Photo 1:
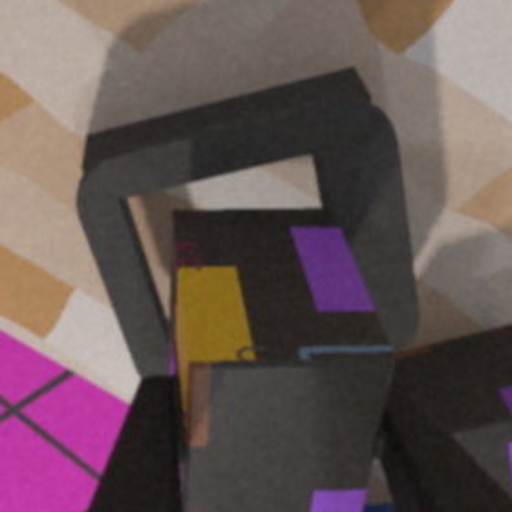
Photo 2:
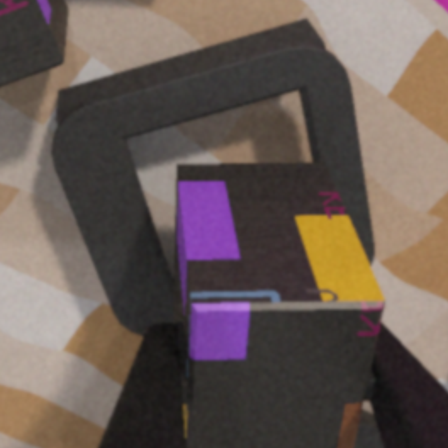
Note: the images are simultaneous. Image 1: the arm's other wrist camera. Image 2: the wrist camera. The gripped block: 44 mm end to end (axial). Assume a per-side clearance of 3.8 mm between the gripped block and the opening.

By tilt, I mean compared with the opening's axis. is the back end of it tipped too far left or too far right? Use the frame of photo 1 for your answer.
right
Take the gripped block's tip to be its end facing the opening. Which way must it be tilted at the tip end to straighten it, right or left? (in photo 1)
right
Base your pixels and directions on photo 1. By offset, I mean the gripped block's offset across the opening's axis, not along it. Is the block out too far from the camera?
No
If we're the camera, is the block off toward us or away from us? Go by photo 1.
toward us
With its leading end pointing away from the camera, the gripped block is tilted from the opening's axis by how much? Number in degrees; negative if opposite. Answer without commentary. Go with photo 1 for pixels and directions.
0
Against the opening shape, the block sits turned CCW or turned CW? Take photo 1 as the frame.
CW
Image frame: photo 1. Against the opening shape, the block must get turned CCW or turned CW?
CCW
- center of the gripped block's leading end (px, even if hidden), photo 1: [244, 288]
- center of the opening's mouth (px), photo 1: [241, 271]
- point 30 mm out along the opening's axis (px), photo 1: [256, 367]
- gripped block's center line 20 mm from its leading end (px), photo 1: [258, 354]
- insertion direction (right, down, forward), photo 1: [0.01, -0.55, 0.84]
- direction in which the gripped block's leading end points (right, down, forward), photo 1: [-0.03, -0.54, 0.84]
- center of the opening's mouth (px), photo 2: [235, 205]
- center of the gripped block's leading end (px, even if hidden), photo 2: [243, 237]
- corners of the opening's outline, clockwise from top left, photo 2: [125, 142], [300, 92], [332, 262], [179, 302]
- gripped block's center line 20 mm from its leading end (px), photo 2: [257, 298]
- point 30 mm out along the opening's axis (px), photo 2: [260, 291]
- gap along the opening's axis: 9.2 mm
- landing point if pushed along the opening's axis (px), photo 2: [237, 214]
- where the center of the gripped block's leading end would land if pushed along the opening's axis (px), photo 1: [240, 262]
